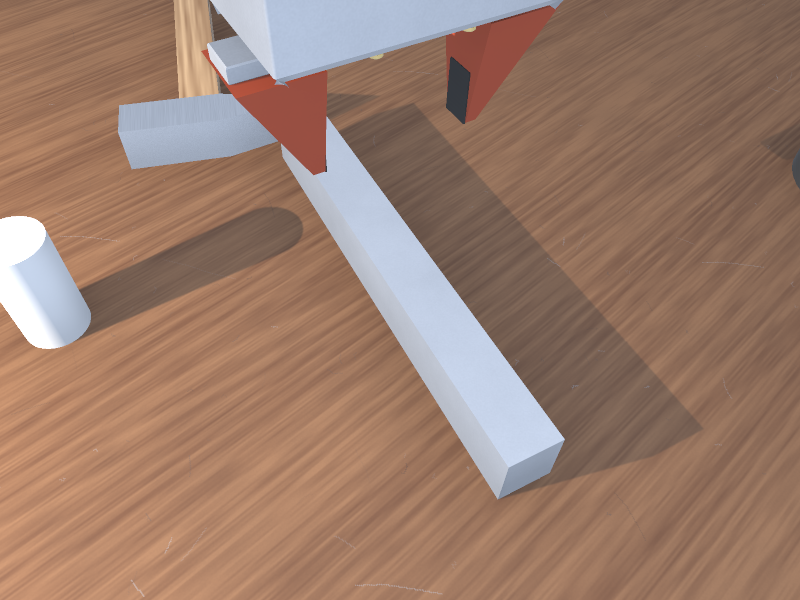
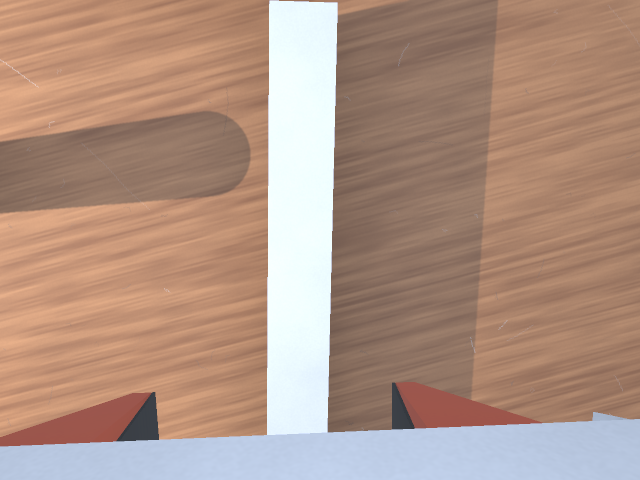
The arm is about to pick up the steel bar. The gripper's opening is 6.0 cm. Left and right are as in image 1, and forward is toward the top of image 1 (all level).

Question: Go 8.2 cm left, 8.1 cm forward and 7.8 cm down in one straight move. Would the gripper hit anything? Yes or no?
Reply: Yes
